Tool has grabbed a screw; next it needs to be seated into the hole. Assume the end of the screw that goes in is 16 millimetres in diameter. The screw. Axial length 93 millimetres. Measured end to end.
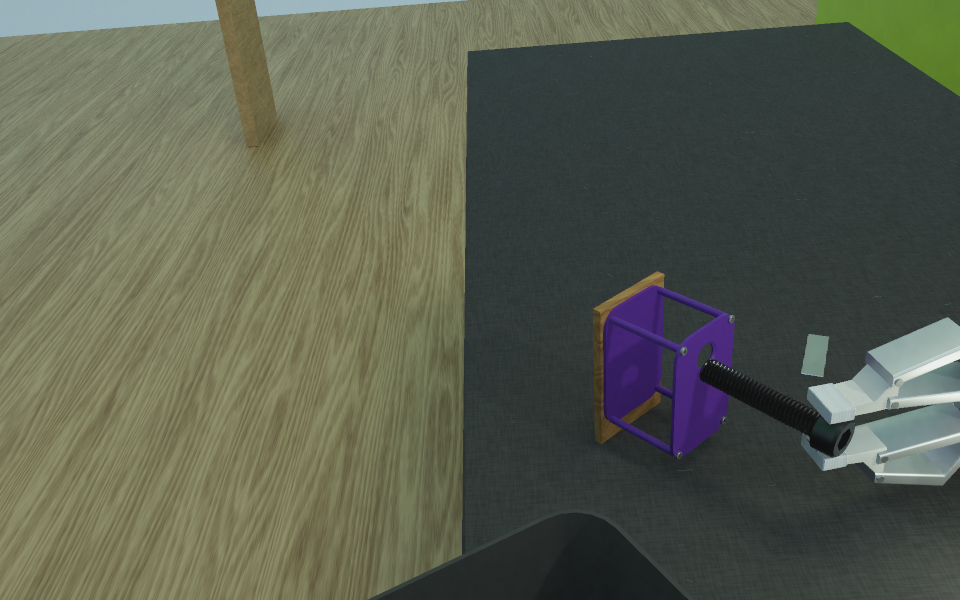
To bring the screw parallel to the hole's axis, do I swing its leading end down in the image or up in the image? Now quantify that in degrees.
2 deg down

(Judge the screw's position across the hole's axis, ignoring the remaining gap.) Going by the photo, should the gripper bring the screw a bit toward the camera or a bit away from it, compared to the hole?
A bit toward the camera, 4.3 mm.

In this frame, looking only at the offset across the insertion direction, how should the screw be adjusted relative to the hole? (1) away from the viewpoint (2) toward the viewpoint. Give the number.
2

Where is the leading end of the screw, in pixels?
x=706, y=369

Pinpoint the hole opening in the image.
x=706, y=356

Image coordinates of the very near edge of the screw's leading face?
x=701, y=367

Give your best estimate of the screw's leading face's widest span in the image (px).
23

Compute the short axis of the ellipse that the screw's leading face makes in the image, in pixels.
11

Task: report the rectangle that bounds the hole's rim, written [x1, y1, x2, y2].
[698, 344, 714, 369]

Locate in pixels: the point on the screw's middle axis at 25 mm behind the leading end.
x=740, y=386

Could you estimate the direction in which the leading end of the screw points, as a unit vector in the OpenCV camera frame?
[-0.66, -0.37, 0.65]

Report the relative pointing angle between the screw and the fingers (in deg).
60

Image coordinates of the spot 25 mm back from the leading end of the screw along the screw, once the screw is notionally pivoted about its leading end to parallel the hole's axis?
x=741, y=385

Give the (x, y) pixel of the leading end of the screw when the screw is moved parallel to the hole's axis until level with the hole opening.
x=704, y=368
